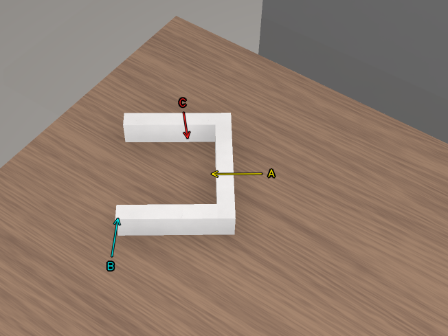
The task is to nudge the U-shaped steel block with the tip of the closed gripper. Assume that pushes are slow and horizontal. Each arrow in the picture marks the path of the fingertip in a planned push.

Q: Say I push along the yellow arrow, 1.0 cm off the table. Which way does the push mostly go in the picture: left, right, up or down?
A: left

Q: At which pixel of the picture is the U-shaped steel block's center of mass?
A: (191, 171)

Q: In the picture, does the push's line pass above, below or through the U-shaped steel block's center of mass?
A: Through it

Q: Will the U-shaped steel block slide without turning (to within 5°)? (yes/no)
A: yes
